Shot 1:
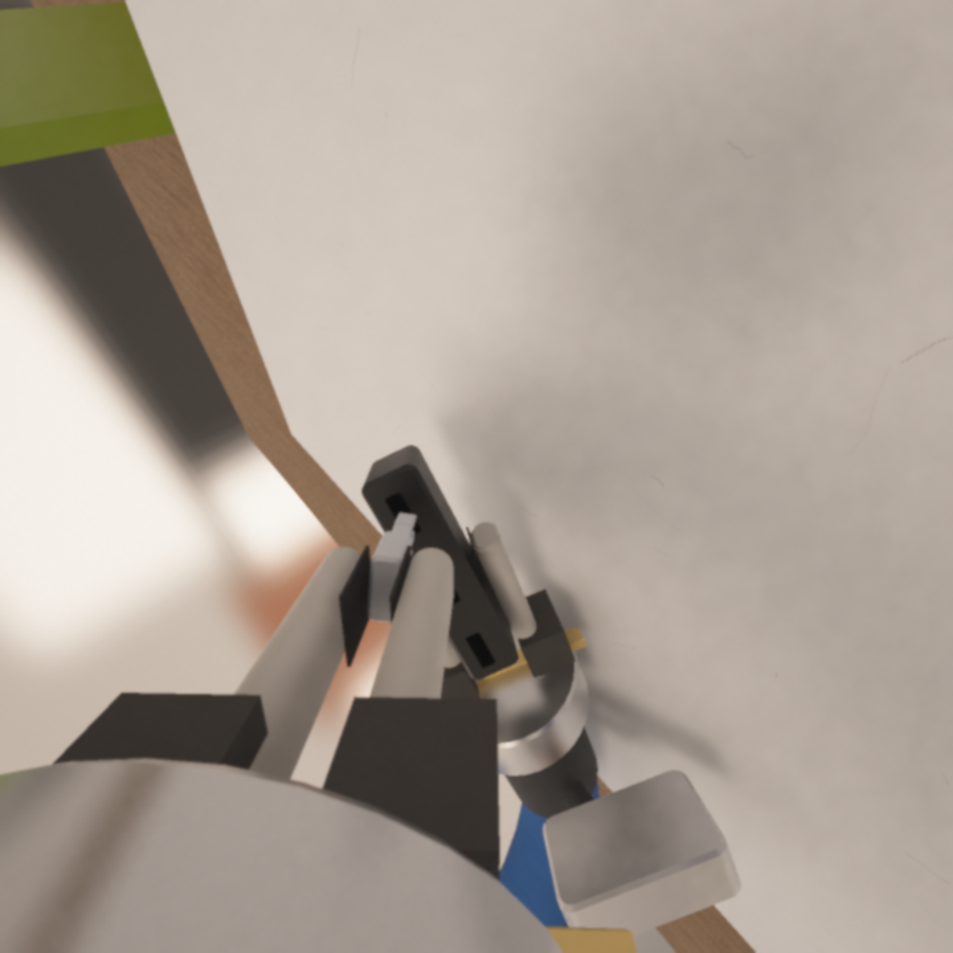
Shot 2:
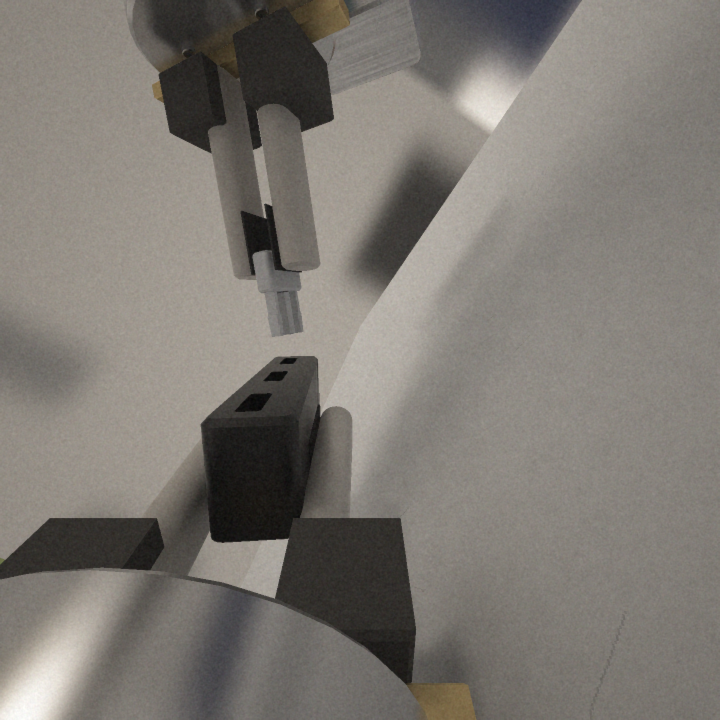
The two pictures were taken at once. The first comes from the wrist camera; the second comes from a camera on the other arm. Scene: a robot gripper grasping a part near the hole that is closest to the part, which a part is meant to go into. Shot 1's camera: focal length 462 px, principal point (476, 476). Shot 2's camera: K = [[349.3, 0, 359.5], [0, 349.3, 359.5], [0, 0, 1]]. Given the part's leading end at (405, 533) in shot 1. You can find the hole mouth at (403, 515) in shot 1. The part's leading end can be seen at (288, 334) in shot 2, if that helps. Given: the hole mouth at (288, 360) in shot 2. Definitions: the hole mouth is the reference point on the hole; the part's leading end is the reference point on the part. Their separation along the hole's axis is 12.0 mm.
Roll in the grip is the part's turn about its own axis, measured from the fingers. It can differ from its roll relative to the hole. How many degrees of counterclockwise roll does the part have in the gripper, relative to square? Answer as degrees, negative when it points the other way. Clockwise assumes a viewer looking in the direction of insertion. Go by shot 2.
-8

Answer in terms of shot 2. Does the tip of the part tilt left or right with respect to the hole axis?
right

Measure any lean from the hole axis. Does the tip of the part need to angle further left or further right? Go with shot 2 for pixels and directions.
Further left
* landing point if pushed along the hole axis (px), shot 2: (289, 361)

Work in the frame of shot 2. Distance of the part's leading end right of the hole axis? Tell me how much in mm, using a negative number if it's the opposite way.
0

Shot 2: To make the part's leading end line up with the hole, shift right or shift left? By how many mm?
0 mm

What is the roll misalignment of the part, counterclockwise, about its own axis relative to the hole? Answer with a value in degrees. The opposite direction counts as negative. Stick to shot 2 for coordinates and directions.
-33

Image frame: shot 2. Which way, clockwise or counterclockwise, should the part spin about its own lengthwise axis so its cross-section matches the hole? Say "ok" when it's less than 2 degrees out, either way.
counterclockwise

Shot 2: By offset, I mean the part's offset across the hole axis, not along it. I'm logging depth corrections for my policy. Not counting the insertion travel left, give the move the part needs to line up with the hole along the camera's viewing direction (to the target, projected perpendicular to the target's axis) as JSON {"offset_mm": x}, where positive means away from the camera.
{"offset_mm": 2}

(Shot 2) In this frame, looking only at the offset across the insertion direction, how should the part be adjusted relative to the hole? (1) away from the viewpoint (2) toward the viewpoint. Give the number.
1
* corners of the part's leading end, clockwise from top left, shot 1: (399, 512), (416, 515), (412, 554), (395, 552)
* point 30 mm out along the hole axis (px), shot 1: (397, 554)
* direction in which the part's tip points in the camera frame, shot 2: [0.13, 0.98, 0.13]

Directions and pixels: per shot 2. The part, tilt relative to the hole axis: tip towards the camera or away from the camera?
towards
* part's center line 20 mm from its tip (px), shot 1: (394, 564)
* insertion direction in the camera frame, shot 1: [-0.10, -0.31, 0.95]
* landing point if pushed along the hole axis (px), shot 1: (407, 519)
